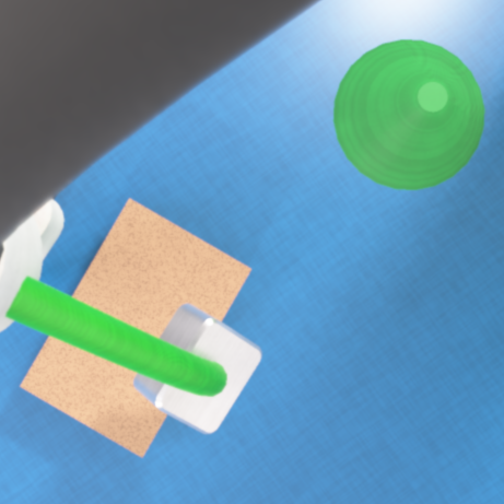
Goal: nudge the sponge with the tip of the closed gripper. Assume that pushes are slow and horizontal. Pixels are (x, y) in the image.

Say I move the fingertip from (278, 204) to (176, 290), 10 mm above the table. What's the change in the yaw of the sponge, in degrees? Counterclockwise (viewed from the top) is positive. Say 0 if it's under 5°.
0
